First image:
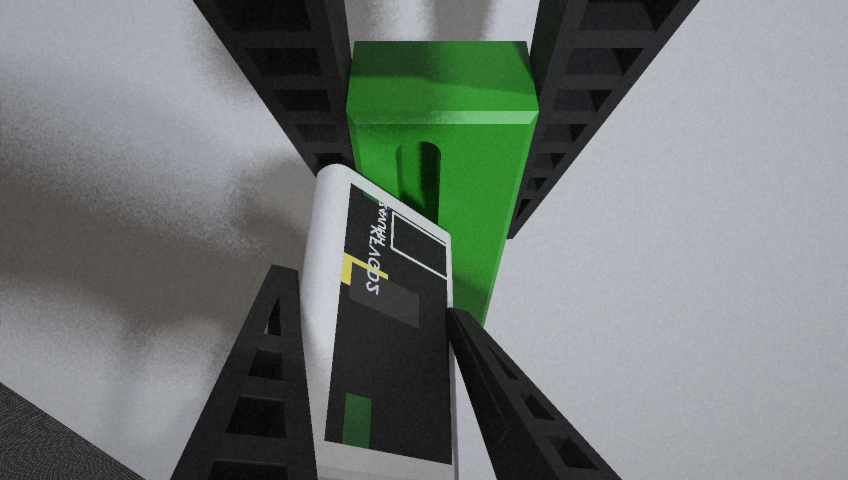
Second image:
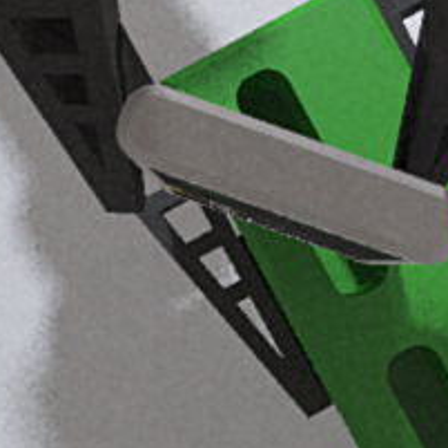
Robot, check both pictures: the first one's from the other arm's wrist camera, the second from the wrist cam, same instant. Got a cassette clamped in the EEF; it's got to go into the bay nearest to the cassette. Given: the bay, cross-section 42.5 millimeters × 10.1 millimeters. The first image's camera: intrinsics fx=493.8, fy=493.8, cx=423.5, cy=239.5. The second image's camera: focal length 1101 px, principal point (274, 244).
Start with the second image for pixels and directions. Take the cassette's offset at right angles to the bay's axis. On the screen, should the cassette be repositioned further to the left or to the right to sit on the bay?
It should be repositioned further to the right.
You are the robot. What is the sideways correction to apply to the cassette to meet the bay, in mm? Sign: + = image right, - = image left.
+6.3 mm
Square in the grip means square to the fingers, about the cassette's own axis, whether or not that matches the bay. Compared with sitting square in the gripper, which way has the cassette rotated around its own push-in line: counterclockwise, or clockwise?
It has rotated clockwise, by 20 degrees.
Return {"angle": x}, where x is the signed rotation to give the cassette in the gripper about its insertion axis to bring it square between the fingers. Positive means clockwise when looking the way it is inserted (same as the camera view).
{"angle": -20}
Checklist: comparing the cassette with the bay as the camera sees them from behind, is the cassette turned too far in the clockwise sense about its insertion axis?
No
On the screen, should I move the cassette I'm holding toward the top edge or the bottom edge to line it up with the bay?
top
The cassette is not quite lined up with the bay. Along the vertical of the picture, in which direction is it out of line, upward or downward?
Downward
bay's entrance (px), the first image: (418, 201)
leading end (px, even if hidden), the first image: (389, 206)
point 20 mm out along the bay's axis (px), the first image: (418, 271)
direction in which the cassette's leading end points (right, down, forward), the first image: [0.00, -0.84, 0.54]
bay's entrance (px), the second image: (311, 182)
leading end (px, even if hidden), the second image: (275, 203)
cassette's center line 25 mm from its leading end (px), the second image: (280, 194)
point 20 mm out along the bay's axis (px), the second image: (320, 173)
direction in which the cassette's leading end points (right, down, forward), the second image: [-0.03, 0.02, 1.00]
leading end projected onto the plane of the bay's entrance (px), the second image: (275, 203)
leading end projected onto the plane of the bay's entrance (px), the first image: (389, 201)
